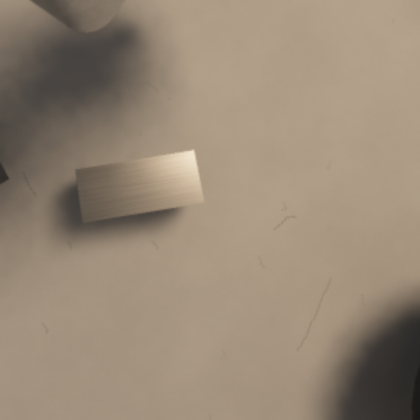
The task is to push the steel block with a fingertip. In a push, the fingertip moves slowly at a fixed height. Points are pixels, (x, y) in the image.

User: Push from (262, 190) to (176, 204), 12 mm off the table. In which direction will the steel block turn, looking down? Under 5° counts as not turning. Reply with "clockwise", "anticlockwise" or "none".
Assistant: clockwise

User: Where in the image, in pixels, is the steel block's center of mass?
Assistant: (136, 188)
